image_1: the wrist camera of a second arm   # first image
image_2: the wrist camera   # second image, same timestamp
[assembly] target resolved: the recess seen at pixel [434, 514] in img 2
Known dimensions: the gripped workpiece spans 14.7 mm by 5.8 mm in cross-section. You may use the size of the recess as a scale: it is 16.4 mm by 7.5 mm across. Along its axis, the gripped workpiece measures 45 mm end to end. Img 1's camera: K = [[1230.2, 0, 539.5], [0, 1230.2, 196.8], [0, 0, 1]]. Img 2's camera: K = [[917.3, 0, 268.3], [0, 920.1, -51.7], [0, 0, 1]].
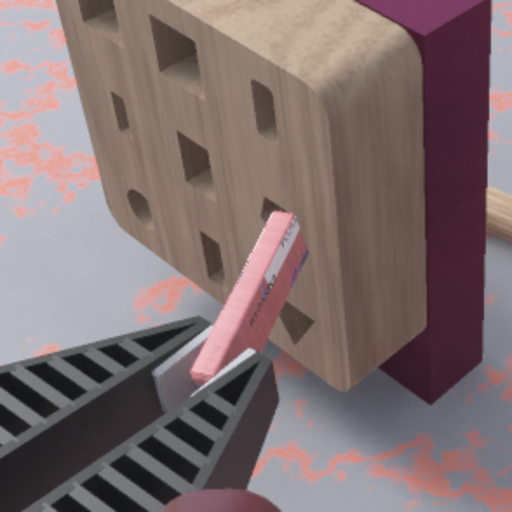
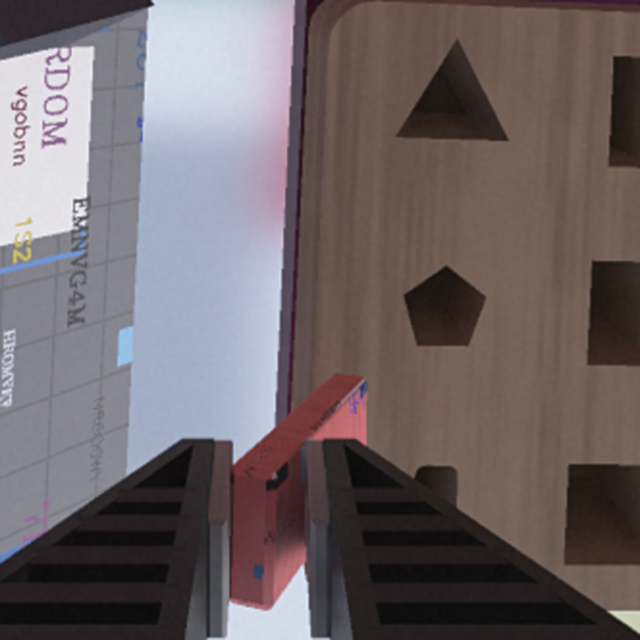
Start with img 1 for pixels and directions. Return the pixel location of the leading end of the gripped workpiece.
(292, 230)
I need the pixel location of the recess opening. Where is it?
(264, 112)
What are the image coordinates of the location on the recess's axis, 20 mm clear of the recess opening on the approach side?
(194, 153)
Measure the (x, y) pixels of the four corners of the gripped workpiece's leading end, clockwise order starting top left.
(278, 211), (293, 213), (306, 248), (291, 246)
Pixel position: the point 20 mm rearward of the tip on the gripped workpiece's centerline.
(257, 300)
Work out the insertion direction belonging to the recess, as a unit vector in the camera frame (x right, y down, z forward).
[0.63, -0.49, 0.60]
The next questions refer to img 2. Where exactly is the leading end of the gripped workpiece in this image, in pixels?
(350, 423)
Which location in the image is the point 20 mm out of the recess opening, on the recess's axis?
(468, 597)
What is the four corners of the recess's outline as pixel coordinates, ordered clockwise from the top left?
(415, 465), (458, 465), (454, 562), (410, 562)
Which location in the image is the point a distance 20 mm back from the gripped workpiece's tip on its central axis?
(312, 465)
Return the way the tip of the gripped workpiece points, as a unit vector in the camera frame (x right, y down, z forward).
[0.34, 0.18, 0.92]
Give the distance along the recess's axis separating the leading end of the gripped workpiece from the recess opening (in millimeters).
9.2
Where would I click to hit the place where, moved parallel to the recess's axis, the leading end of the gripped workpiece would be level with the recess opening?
(341, 394)
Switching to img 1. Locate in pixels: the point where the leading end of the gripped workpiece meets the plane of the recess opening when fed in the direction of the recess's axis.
(321, 210)
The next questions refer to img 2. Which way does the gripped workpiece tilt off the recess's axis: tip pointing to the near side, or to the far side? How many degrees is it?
19 degrees to the far side
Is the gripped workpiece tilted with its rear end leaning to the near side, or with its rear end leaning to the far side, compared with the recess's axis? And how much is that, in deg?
19 degrees to the near side
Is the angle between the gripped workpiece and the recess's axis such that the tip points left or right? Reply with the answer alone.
right
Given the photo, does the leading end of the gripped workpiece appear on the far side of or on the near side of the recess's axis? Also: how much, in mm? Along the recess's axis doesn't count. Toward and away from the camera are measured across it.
24.9 mm to the near side
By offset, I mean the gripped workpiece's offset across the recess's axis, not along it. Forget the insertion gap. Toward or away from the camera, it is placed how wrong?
Too much toward the camera
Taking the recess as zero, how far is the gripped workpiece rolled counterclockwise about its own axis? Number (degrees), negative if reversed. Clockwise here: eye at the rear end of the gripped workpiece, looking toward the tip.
3
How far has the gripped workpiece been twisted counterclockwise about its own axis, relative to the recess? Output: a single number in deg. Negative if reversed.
3
